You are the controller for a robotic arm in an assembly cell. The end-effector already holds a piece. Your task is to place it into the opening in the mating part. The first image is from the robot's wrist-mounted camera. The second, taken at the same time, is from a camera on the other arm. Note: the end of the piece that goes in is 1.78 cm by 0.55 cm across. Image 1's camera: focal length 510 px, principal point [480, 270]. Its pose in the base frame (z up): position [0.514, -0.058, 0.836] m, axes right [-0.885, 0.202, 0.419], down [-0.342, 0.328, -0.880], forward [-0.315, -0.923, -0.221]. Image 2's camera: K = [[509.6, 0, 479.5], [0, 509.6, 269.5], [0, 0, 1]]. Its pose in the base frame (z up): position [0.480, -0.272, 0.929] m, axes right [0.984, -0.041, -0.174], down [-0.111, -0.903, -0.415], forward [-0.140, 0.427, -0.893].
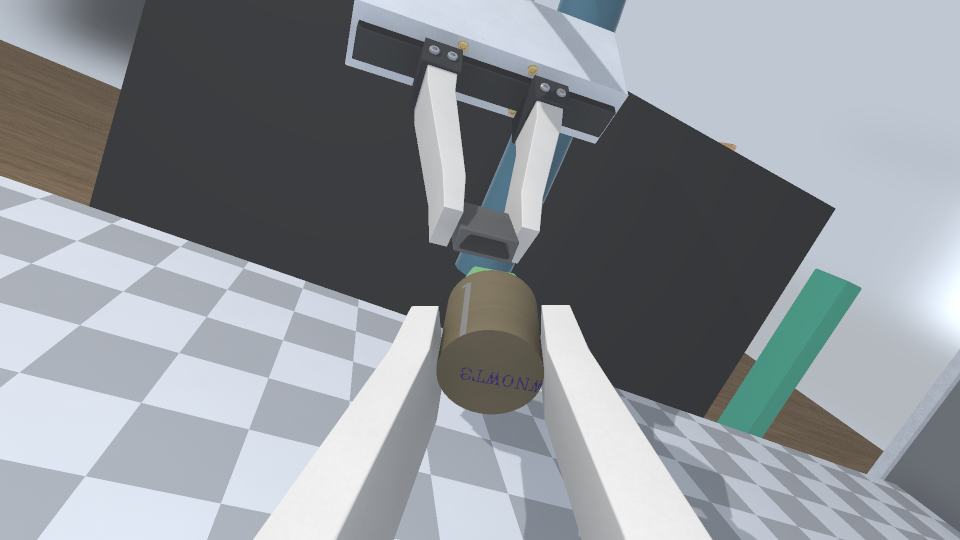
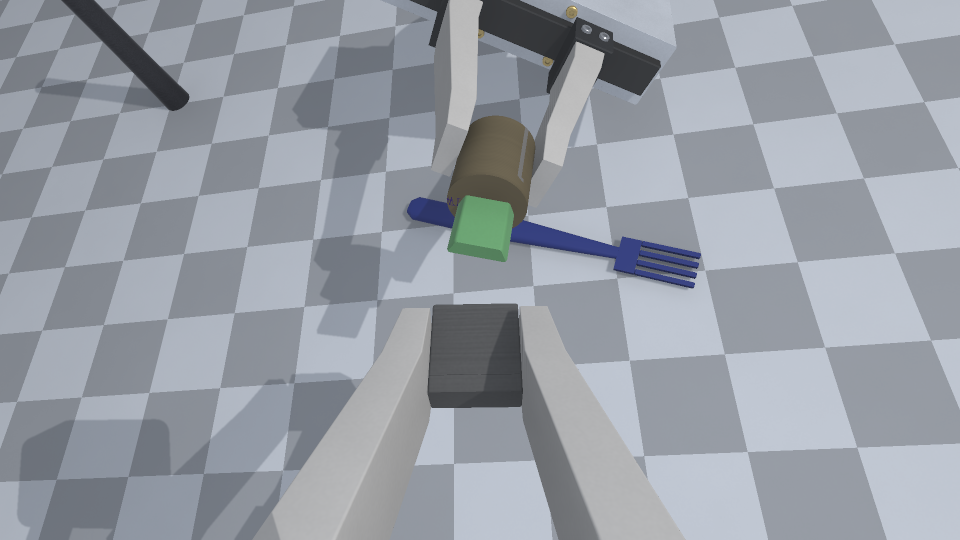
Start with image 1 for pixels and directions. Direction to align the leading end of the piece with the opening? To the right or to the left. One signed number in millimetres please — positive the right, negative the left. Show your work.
Leading end at [493, 277], opening at [486, 246]
Gap along the axis ≈ 20.8 mm
Pushed straight in, it lands at [485, 246]
Its miss has a component of 0.9 px to the left
Scale that way ≈ 2.86 px/mm
Offset = 0.9 / 2.86 = 0.3 mm
=> +0.3

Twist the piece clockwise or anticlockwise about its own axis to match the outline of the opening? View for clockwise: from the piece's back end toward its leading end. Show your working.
Across its leading end, its midline runs from [467, 272] to [519, 281]
Matched to the opening, that would run from [468, 269] to [518, 284]
So it's rolled about 7° anticlockwise
=> clockwise

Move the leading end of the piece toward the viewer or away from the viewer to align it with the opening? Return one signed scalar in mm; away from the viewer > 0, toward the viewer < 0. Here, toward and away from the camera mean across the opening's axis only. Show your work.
Image 1: leading end at [493, 277], opening at [486, 246]
Image 2: leading end at [477, 251], opening at [475, 313]
Let g be the gap along the axis, d the offset away from image 1's camera, and s the offset to the right in image 1
s ≈ -0.3 mm
In image 1 it looks 9.9 mm out along the axis: 0.48 g + 0.88 d = 9.9
In image 2 it looks 17.6 mm out along the axis: 0.84 g - 0.47 d + 0.26 s = 17.6
Solving: g = 20.9 mm, d = -0.2 mm
=> +0.2

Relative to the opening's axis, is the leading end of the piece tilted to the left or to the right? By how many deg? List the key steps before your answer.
Leading end at [493, 277]
30 mm back along its center line: [491, 332]
If it were straight, that would be at [508, 336]
The difference has a component of 15.1 px to the left
At about 3.8 px/mm, that's 15.1 / 3.8 = 4.0 mm
Its back end leans asin(4.0 / 30) = 8° that way, so its leading end points to the right
=> right, 8°

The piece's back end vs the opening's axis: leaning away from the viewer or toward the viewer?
toward

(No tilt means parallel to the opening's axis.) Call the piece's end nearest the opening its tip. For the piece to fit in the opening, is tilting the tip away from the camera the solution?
No

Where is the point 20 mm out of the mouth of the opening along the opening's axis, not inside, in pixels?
[494, 276]

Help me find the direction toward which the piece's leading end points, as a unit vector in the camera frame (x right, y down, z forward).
[0.04, -0.47, 0.88]

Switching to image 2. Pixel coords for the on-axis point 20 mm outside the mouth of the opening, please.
[476, 254]

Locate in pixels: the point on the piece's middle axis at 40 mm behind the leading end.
[495, 160]

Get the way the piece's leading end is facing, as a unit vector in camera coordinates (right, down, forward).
[-0.15, 0.79, -0.60]

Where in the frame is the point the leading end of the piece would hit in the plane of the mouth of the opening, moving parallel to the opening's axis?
[477, 313]
